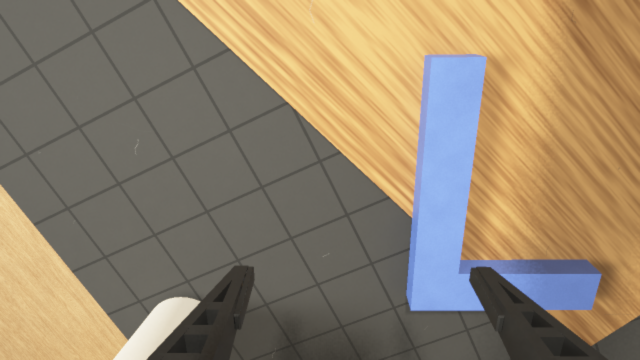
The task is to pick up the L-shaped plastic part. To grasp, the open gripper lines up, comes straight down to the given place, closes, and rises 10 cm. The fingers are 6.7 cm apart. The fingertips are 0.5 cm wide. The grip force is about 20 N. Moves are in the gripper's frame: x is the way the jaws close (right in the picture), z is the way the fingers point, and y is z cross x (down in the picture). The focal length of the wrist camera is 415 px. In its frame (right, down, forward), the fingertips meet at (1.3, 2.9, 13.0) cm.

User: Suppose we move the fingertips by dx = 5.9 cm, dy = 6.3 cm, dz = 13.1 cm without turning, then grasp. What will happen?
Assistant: It's held firmly, and lifts cleanly.

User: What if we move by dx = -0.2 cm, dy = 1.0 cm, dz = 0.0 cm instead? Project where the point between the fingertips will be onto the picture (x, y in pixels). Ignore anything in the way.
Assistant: (352, 300)

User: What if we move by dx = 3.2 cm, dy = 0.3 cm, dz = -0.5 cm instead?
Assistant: (469, 290)

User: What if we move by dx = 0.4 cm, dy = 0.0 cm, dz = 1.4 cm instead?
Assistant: (368, 249)

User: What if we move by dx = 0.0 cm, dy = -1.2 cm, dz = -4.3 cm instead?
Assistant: (379, 346)

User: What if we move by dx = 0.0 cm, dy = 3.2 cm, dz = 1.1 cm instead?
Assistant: (356, 329)

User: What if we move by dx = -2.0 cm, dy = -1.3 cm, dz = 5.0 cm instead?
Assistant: (304, 176)

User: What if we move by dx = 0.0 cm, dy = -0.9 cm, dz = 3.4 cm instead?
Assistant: (355, 201)

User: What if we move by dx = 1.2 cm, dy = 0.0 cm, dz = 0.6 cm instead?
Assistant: (395, 262)
